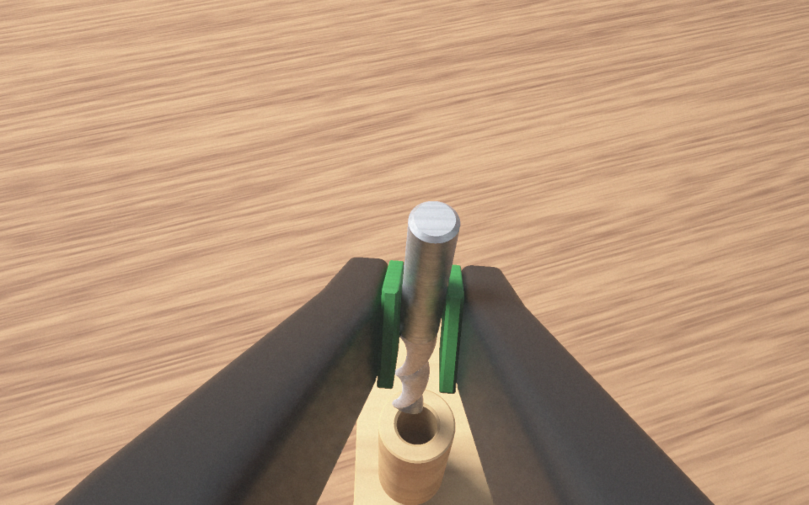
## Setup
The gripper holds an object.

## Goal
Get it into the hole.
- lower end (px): (407, 406)
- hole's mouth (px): (417, 423)
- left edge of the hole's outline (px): (396, 421)
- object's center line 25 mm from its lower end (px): (414, 357)
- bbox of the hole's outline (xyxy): [396, 404, 437, 443]
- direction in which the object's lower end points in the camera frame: [-0.04, 0.55, 0.84]
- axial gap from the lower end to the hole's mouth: 2.7 mm
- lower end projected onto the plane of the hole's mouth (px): (406, 410)
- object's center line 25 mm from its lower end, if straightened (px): (412, 354)

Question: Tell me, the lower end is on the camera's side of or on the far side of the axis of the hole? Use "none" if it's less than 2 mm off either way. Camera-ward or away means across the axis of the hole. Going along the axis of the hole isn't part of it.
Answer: far side

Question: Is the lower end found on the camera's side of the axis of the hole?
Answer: no

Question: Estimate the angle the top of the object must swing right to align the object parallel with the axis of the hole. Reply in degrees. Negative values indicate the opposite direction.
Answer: -1

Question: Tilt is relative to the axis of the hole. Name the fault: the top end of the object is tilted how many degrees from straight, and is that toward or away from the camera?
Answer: 2 degrees toward the camera

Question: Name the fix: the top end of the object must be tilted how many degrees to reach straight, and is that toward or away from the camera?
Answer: 2 degrees away from the camera
